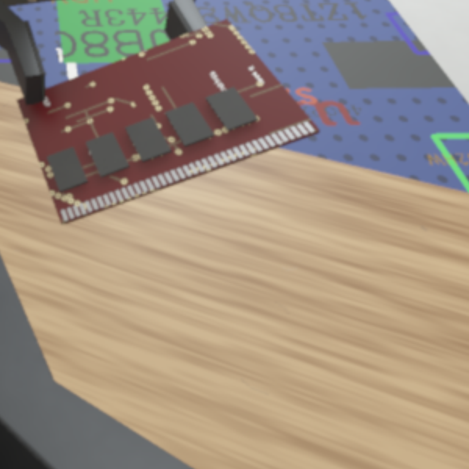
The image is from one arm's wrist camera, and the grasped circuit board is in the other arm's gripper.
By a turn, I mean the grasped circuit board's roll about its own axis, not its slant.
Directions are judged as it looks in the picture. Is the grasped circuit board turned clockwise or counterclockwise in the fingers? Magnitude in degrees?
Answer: Counterclockwise, 15.1 degrees
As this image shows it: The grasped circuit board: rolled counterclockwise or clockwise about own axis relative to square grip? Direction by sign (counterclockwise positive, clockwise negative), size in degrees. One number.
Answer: 15.1
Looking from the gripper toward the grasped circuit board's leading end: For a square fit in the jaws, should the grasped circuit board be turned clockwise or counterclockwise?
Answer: Counterclockwise
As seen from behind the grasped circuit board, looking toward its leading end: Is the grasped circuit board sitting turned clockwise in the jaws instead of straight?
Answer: Yes
